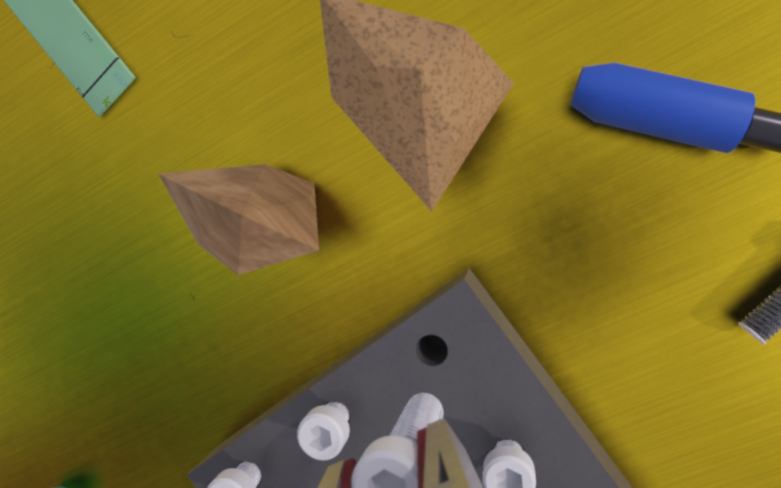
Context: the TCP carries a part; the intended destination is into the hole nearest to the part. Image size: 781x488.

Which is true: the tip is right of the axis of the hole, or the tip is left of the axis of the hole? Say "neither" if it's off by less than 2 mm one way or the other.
Right

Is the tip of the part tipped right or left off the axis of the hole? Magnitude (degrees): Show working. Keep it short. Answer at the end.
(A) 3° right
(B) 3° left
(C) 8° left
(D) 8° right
Tip at x=425, y=410
30 mm back along its center line: x=389, y=486
If it were straight, that would be at x=398, y=487
The difference has a component of 8.9 px left
At about 6.4 px/mm, that's 8.9 / 6.4 = 1.4 mm
Its back end leans asin(1.4 / 30) = 3° that way, so its tip points right
=> A

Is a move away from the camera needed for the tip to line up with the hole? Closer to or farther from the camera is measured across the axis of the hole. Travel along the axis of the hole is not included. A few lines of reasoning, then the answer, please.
Tip at x=425, y=410, hole at x=431, y=350
Gap along the axis ≈ 28.9 mm
Pushed straight in, it lands at x=440, y=365
Its miss has a component of 10.7 px away from the camera
Scale that way ≈ 3.64 px/mm
Offset = 10.7 / 3.64 = 2.9 mm
=> No
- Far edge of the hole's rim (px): x=426, y=364
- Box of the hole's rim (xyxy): [415, 334, 447, 366]
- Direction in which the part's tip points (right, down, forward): [0.25, -0.11, 0.96]
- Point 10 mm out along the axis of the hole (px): x=426, y=362
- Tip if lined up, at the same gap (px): x=414, y=391
